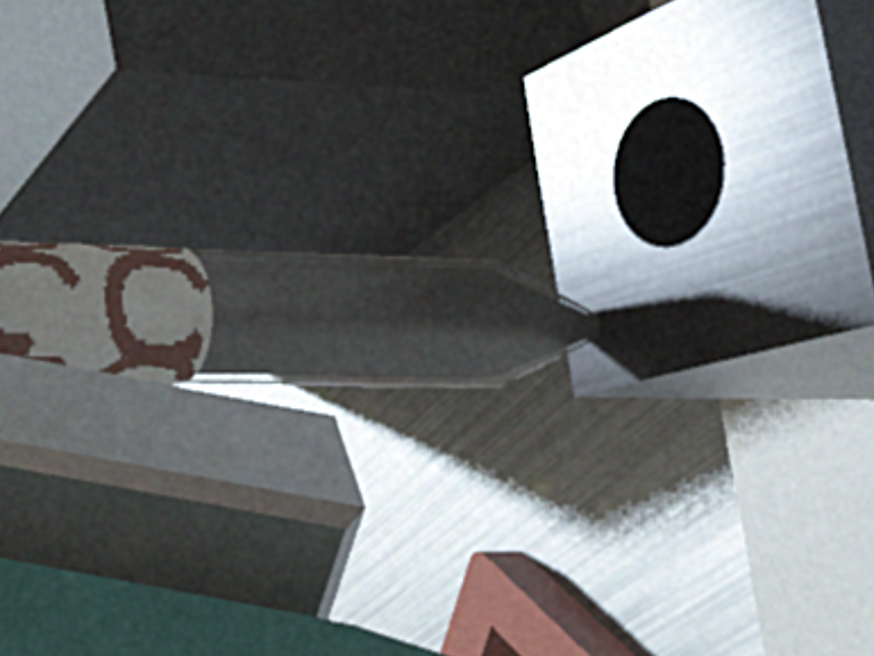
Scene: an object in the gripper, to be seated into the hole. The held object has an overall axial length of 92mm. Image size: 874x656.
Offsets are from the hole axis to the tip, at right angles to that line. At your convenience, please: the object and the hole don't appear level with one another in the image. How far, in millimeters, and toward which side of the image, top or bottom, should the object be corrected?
Toward the top, 16 mm

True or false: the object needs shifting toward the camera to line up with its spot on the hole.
True
